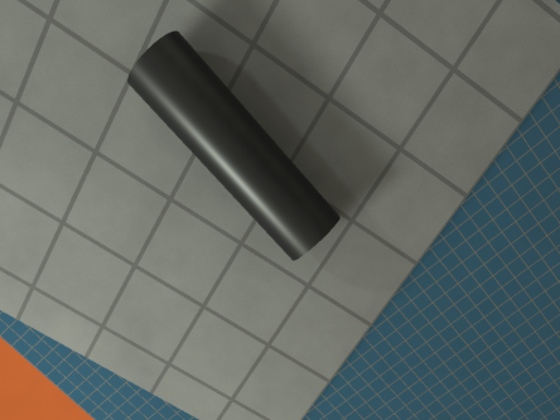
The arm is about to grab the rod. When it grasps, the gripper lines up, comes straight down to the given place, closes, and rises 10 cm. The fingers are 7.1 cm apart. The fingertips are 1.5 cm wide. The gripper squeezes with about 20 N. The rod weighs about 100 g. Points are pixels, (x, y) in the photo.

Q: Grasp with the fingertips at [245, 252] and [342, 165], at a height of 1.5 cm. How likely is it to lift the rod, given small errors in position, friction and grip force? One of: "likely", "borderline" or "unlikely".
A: likely
